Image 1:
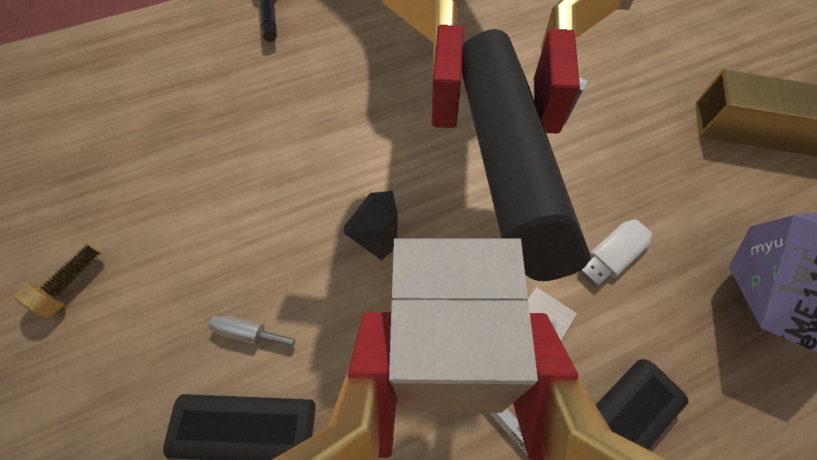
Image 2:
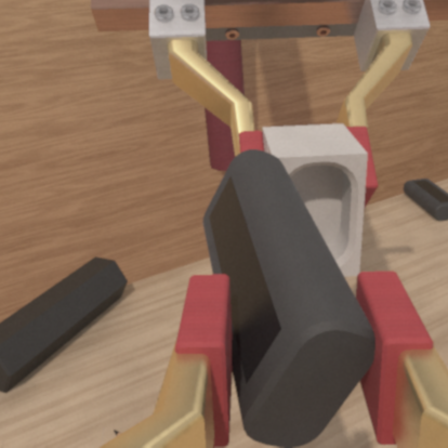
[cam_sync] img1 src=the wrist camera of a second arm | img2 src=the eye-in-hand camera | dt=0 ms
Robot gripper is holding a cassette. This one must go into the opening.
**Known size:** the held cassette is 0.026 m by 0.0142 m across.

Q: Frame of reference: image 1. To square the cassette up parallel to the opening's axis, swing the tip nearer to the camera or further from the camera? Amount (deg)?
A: further, 4°
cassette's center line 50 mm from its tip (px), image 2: x=294, y=342
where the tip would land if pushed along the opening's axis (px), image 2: x=242, y=193
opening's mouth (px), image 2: x=318, y=220

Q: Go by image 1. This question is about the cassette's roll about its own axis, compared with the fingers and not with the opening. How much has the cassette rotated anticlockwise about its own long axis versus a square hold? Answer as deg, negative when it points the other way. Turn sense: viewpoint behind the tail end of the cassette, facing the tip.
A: -28

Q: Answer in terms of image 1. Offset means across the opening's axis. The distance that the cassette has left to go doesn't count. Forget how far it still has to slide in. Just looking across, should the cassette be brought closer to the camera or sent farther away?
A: farther away

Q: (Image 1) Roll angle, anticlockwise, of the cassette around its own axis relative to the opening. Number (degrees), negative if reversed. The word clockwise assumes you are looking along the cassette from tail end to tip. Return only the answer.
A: -27
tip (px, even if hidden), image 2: x=242, y=195
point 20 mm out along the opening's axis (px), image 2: x=336, y=261
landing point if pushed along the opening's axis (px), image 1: x=550, y=260
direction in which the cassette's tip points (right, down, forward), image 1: [0.08, 0.82, -0.56]
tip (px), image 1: x=549, y=254
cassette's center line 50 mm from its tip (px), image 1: x=500, y=93
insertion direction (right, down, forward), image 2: [-0.07, -0.38, 0.92]
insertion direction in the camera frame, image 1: [-0.02, 0.87, -0.49]
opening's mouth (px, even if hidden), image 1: x=451, y=276

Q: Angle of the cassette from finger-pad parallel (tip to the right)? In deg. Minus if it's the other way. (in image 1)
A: 10

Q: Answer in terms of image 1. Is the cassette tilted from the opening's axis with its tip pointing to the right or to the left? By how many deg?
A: right, 7°
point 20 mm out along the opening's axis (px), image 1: x=449, y=199
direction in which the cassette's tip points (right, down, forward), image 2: [-0.18, -0.45, 0.87]
